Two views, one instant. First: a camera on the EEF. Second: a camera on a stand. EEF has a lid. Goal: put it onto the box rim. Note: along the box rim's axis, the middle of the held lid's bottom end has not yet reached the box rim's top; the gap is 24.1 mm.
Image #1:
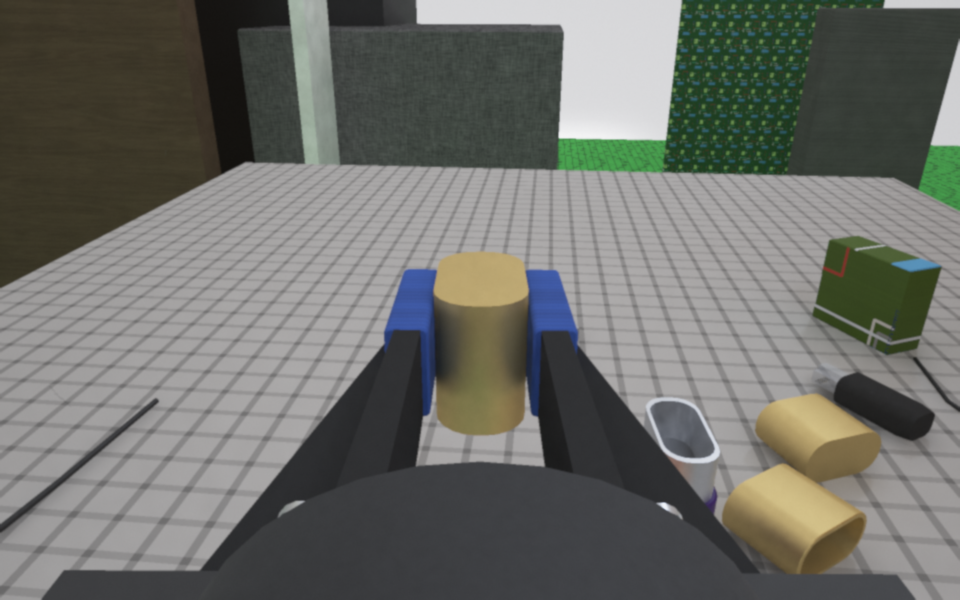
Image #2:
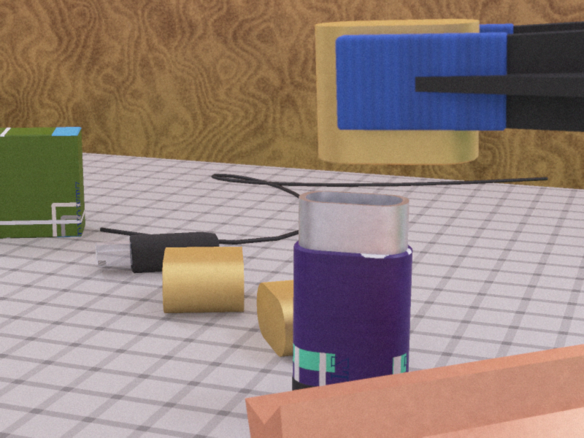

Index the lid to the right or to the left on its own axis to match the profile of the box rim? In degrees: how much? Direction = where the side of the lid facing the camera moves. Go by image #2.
1° left
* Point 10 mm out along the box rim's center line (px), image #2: [354, 165]
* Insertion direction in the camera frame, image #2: [-0.01, 0.97, 0.24]
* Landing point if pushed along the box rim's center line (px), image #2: [394, 255]
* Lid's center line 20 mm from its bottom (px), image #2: [396, 71]
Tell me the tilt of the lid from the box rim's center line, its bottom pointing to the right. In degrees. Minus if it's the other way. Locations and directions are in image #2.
+2
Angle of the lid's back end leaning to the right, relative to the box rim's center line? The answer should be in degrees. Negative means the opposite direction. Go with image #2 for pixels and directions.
-2
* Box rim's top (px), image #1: [681, 427]
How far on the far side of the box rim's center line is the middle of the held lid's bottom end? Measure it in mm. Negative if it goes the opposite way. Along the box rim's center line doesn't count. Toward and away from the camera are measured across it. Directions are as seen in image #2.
-61
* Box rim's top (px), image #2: [353, 198]
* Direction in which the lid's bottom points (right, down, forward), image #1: [0.00, 0.93, 0.37]
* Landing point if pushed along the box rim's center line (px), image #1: [480, 473]
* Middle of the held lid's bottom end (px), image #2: [397, 156]
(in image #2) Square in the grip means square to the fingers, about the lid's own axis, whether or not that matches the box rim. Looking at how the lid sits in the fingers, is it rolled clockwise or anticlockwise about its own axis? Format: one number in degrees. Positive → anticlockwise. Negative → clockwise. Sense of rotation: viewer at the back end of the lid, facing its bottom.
0
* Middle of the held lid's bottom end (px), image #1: [480, 394]
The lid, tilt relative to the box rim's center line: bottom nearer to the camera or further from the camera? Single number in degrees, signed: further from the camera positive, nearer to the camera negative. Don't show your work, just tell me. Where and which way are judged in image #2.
0
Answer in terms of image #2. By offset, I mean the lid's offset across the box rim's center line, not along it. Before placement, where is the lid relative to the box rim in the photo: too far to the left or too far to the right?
It's too far to the right.
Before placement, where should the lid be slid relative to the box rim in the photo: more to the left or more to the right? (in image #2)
It should be slid more to the left.
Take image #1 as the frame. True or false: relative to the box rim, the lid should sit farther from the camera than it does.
True
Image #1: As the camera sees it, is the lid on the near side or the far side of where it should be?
the near side
